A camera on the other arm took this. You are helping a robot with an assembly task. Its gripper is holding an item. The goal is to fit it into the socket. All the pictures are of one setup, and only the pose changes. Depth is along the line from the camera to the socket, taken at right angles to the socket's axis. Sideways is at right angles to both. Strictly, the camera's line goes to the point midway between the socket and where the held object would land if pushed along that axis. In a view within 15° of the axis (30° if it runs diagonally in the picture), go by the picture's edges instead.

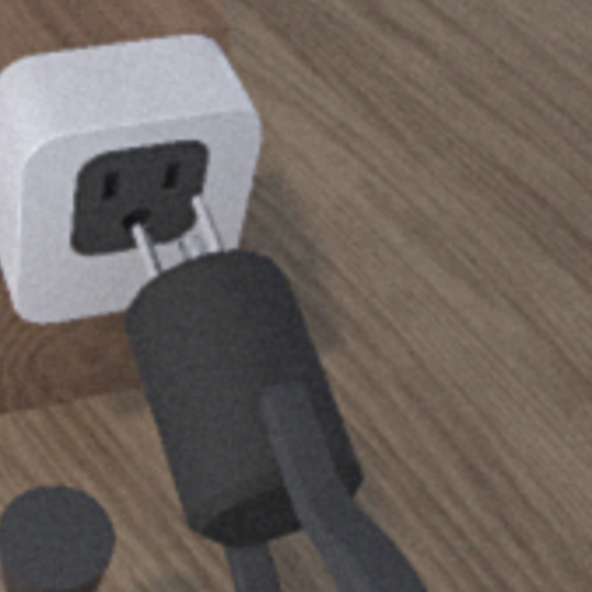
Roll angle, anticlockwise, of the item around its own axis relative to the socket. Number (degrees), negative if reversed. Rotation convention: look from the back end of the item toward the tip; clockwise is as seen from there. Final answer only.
+31

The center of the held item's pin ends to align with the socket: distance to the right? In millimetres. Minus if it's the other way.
-5

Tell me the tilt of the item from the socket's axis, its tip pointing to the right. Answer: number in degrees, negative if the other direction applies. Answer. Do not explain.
+3
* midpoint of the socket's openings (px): (139, 200)
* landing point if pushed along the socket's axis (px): (163, 192)

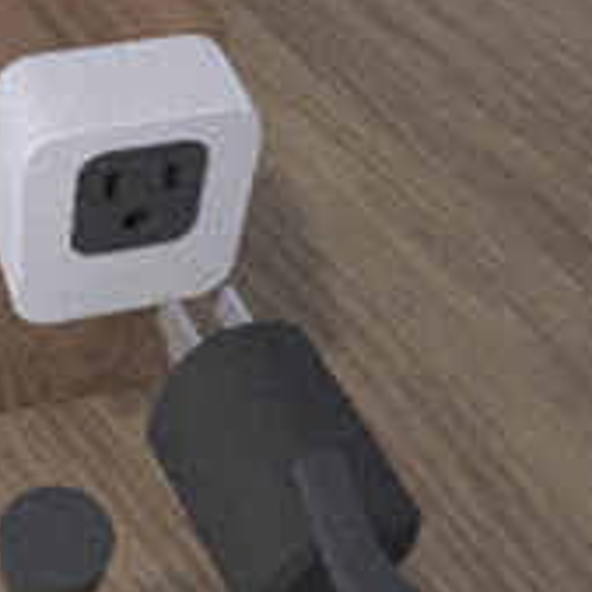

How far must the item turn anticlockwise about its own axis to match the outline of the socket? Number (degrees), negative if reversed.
+11

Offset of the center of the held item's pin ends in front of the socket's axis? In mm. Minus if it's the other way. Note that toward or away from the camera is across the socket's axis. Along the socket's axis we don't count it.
-5

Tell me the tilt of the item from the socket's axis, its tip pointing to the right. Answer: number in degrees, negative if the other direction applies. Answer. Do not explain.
-7
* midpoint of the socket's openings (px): (139, 200)
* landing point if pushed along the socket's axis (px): (140, 216)

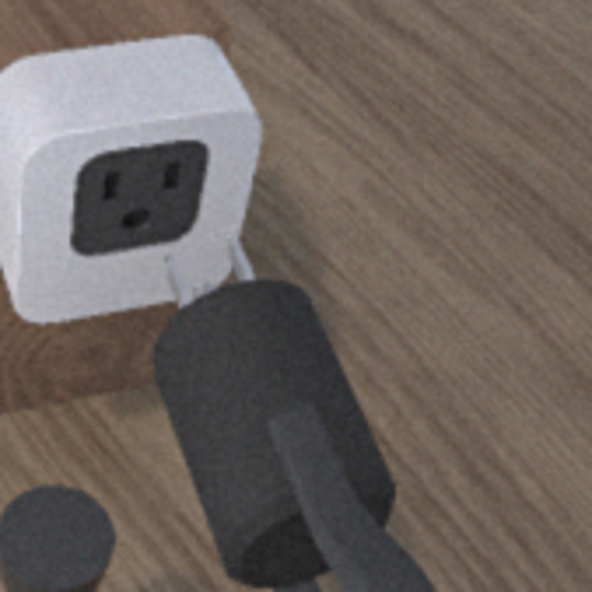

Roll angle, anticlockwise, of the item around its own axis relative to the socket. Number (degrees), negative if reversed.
+11

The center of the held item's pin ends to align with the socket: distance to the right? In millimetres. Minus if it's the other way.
-5

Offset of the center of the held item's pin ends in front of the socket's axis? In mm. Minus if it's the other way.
-5

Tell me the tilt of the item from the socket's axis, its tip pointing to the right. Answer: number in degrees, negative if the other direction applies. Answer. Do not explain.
0
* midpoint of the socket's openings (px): (139, 200)
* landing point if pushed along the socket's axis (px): (170, 203)

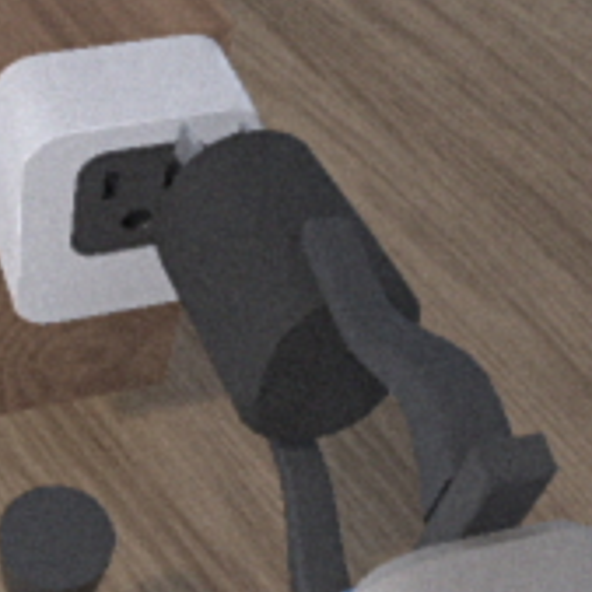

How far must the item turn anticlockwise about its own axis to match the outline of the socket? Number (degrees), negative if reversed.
+8

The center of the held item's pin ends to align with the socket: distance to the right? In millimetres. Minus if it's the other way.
-15

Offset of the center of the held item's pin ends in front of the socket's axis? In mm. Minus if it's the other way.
+5

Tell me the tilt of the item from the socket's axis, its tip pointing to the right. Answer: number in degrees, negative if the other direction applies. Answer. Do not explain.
-4
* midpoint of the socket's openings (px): (139, 200)
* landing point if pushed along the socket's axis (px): (201, 152)
